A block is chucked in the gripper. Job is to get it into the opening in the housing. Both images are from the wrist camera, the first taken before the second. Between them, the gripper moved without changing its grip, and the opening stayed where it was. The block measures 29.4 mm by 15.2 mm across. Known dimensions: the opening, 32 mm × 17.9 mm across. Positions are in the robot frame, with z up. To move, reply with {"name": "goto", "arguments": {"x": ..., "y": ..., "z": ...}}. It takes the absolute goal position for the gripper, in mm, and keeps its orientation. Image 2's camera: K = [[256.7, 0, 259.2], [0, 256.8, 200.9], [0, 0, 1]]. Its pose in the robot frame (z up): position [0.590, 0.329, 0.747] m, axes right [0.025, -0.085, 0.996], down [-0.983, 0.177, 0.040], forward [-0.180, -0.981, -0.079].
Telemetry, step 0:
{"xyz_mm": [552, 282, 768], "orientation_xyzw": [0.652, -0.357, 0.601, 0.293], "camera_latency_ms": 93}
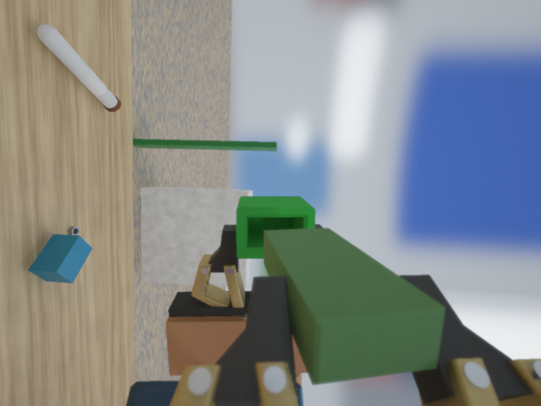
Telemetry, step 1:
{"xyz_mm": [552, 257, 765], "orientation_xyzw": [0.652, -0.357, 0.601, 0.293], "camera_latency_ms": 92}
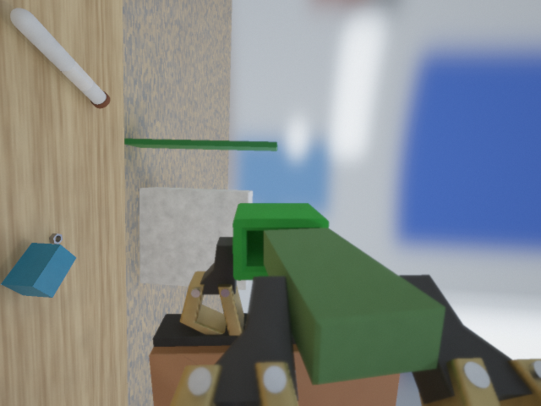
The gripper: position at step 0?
[552, 282, 768]

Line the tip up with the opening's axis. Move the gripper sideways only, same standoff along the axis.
{"name": "goto", "arguments": {"x": 548, "y": 258, "z": 759}}
